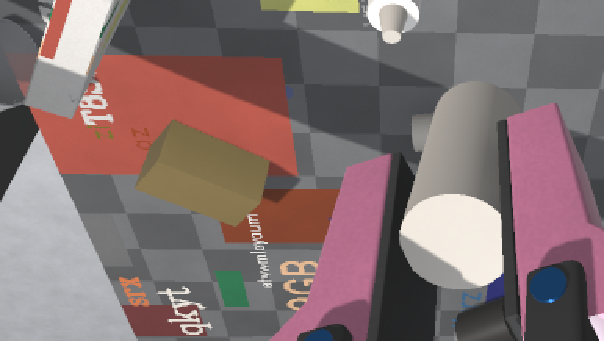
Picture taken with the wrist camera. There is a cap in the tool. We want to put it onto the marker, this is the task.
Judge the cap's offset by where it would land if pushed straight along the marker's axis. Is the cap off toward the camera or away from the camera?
toward the camera
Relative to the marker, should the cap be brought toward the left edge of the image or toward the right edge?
It should be brought toward the left edge.
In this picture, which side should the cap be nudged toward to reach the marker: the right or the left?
It should be nudged toward the left.
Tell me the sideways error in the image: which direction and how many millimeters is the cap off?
Right, 18.1 mm
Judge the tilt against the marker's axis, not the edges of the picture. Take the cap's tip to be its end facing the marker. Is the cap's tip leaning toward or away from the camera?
It's leaning away from the camera.
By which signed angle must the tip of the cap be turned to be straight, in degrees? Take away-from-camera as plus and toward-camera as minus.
-20°
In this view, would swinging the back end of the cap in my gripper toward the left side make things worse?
Yes
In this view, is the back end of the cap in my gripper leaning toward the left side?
Yes
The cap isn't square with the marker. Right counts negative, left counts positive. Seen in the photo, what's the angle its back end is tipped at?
8°
